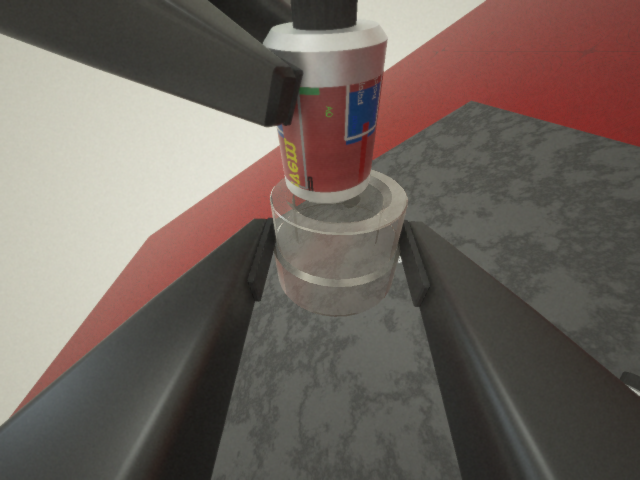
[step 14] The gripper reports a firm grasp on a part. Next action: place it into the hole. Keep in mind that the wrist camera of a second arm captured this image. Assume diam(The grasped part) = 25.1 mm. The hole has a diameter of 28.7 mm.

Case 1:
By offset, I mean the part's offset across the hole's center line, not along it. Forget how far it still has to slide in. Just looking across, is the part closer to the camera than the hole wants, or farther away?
farther away
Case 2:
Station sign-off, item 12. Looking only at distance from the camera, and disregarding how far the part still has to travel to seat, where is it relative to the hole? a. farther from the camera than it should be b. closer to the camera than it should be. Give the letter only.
a
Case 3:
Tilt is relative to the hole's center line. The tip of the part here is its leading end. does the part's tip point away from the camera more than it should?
yes
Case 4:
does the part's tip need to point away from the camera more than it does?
no
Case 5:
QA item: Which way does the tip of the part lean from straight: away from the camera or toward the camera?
The tip leans 7° away from the camera.
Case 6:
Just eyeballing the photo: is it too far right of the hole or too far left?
It's too far left.
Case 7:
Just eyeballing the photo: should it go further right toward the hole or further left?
It should go further right.
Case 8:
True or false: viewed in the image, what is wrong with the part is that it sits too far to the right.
False
